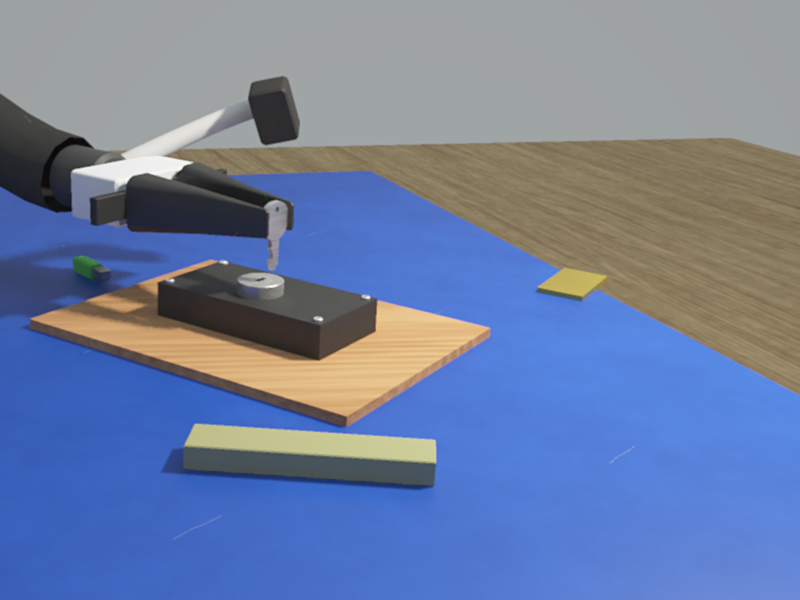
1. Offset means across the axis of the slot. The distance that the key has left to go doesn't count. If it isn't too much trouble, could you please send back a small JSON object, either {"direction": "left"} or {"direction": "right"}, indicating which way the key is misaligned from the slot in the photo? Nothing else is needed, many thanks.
{"direction": "right"}
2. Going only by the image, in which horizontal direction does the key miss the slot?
Rightward
